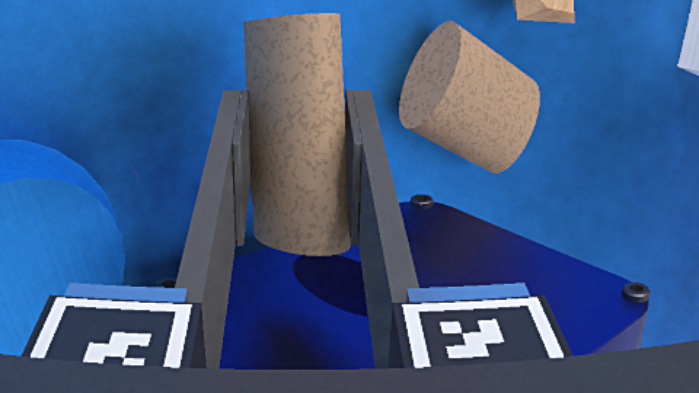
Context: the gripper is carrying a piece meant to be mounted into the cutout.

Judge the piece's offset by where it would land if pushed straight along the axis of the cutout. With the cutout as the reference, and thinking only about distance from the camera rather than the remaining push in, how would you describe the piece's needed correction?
Further from the camera

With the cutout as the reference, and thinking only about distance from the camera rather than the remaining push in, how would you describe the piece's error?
Closer to the camera than the target

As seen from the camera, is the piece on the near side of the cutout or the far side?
near

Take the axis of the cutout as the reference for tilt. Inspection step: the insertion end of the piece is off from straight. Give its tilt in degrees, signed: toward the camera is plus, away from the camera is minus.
14°

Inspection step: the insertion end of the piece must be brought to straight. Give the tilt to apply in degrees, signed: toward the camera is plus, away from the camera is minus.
-14°

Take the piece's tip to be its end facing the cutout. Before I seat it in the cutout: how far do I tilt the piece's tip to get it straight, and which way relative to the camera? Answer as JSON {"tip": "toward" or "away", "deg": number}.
{"tip": "away", "deg": 14}

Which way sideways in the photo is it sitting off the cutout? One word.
left

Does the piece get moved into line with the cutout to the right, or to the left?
right

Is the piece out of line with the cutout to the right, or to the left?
left

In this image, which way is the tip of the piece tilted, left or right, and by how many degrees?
Right, 3 degrees
